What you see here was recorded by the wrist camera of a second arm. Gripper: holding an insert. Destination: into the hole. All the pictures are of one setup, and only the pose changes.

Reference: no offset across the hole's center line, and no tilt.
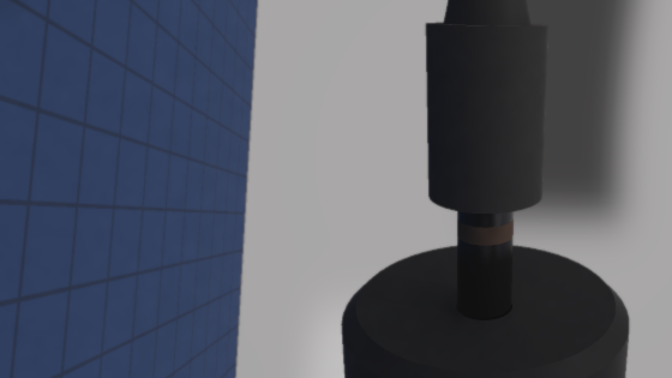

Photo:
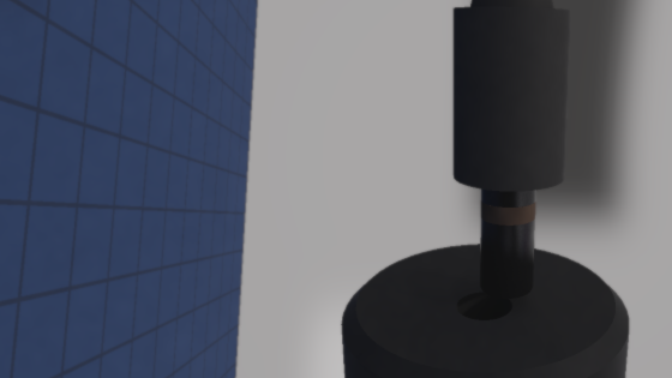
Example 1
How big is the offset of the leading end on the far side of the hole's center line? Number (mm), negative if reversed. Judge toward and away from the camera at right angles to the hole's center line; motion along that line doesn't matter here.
2

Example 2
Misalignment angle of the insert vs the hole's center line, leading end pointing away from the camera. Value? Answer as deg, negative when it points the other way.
-2

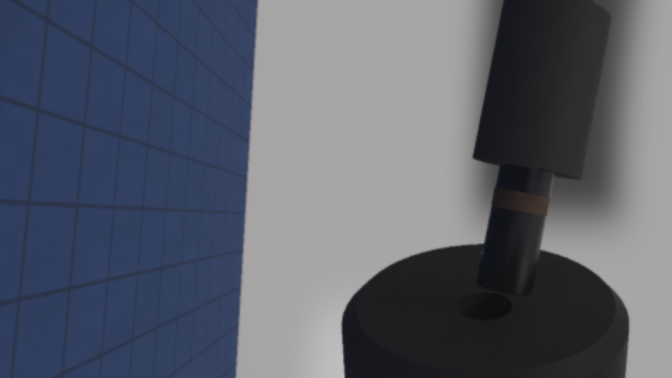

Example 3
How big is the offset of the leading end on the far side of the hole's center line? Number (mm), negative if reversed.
-3

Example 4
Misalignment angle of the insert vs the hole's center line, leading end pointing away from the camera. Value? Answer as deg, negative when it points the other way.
-18

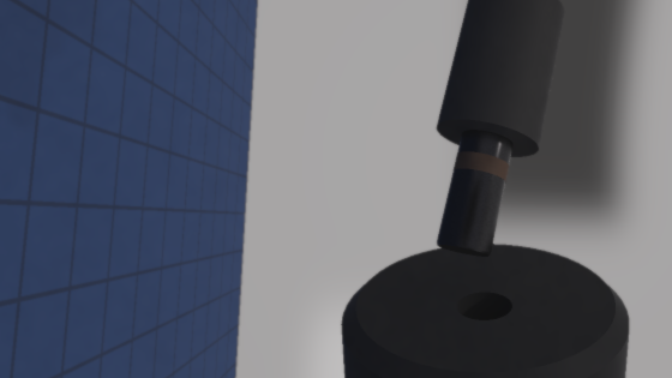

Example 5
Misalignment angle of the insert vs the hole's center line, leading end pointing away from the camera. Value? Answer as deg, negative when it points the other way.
-30

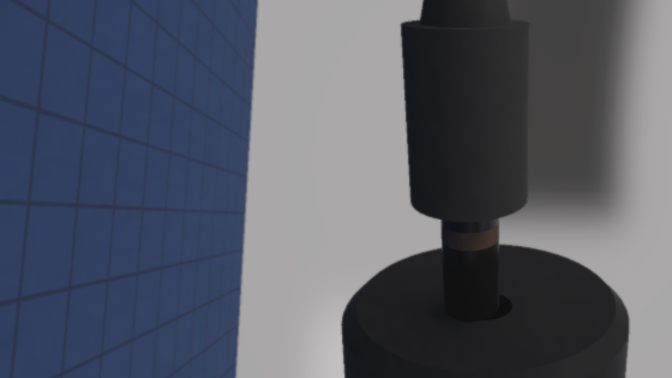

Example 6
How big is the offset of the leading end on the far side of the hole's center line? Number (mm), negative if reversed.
-1

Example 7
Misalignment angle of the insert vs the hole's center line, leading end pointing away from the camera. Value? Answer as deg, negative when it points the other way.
4

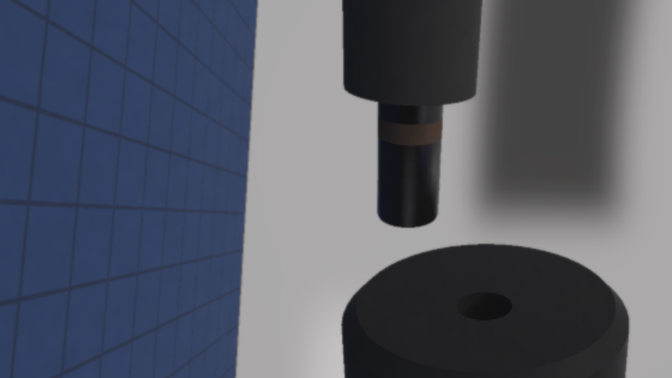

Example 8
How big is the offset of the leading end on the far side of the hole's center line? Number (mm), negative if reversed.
-4

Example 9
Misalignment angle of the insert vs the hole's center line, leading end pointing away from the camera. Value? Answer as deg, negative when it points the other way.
6
